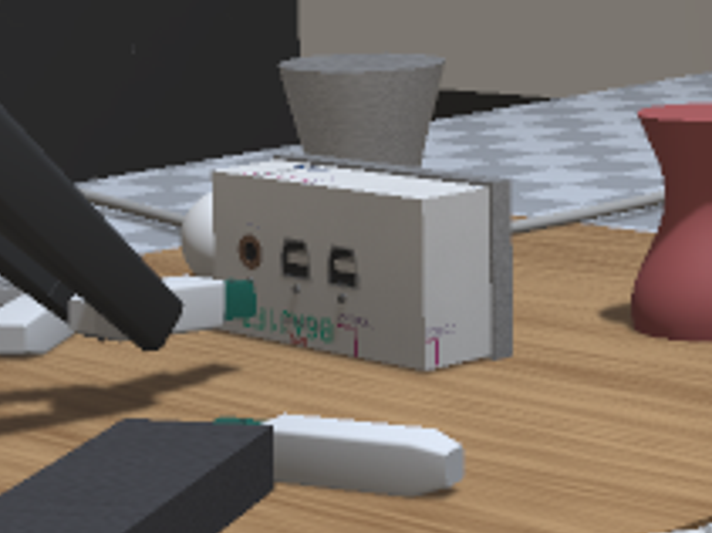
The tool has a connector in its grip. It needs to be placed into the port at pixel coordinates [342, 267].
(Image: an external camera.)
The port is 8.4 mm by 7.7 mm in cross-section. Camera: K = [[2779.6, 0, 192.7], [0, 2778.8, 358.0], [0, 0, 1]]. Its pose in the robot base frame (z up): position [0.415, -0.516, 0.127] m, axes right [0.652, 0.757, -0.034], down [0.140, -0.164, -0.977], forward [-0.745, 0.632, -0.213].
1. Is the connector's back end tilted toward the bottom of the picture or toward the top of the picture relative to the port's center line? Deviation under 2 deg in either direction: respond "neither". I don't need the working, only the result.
Up
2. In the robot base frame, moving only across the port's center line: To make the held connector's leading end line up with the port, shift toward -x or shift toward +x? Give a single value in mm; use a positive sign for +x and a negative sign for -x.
+9
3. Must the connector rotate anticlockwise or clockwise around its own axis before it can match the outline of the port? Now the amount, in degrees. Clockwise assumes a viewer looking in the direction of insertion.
Hard to tell from this view: somewhere between 26 deg clockwise and 5 deg anticlockwise. I'd look again from closer, or from another side.
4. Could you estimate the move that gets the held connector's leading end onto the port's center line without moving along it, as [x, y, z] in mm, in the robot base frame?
[8.9, 0.0, 4.5]
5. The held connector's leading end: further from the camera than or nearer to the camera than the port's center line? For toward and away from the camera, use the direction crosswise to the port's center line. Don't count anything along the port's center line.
Further
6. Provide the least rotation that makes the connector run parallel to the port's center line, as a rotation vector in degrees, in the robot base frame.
[5, 0, -8]
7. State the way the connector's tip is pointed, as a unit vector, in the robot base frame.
[-0.13, 0.99, -0.09]
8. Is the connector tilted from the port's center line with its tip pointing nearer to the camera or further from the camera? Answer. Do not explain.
Further
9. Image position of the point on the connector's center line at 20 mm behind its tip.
(178, 304)
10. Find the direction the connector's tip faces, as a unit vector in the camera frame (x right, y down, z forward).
[0.66, -0.09, 0.74]
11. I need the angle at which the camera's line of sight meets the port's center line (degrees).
47 deg
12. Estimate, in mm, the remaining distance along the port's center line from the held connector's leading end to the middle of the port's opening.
21 mm
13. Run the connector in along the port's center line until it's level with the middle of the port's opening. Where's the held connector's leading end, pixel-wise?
(314, 282)
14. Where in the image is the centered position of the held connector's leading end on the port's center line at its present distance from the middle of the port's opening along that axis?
(270, 281)
